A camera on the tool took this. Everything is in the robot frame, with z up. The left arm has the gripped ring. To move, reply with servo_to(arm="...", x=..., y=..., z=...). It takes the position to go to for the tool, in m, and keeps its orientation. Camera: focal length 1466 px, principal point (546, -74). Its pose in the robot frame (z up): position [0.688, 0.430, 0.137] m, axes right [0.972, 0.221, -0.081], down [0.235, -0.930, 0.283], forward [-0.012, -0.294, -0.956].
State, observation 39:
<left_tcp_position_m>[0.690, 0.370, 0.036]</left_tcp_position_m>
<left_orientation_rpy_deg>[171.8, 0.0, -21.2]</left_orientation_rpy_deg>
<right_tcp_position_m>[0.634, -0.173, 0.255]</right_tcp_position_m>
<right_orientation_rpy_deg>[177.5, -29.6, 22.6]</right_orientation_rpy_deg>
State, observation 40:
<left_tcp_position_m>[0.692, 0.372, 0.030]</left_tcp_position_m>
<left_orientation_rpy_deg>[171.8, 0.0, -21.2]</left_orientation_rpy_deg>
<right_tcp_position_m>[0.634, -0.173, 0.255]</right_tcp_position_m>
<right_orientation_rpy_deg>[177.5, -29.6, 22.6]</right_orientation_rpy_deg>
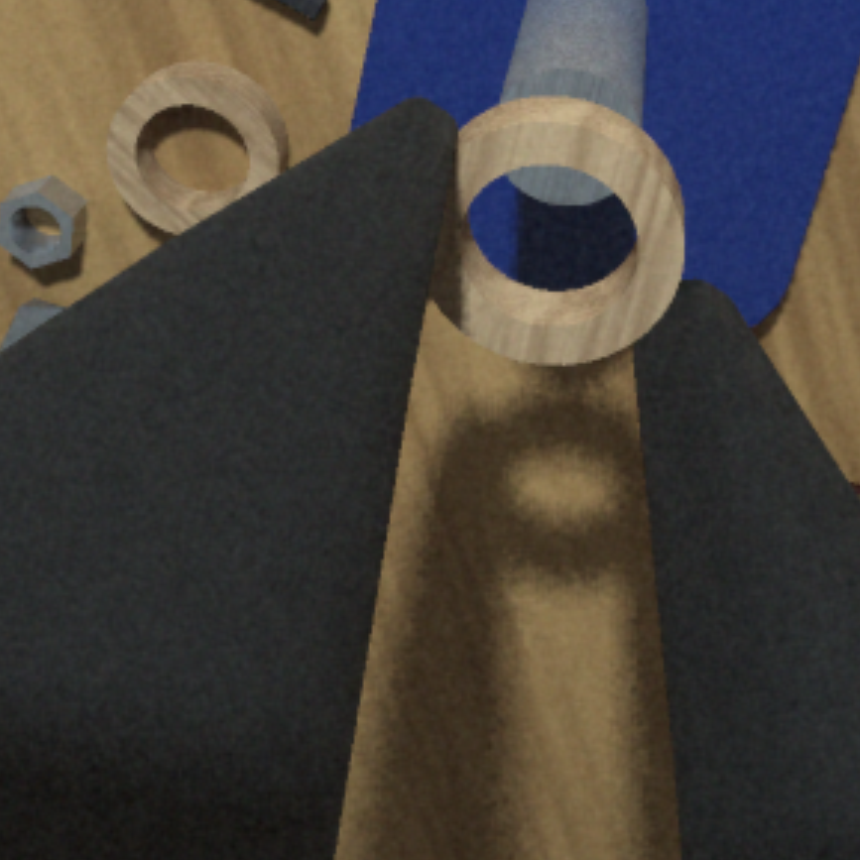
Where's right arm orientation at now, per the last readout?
[177.5, -29.6, 22.6]

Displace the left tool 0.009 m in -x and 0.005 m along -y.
servo_to(arm="left", x=0.683, y=0.367, z=0.030)
